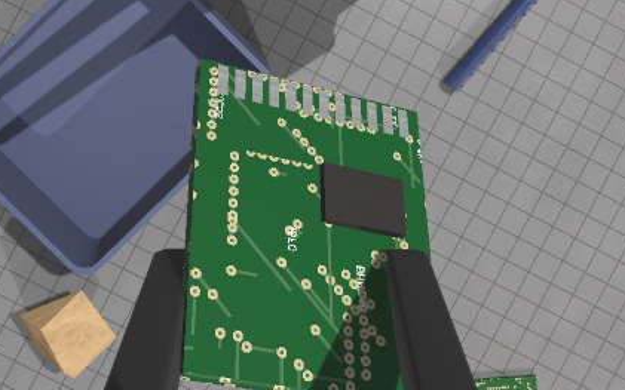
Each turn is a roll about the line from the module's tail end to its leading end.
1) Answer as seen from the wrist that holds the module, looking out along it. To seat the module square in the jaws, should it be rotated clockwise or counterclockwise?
Counterclockwise

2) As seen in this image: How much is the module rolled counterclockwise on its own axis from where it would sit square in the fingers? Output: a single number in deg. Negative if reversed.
-25

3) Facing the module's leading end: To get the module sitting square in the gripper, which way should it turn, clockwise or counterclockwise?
Clockwise
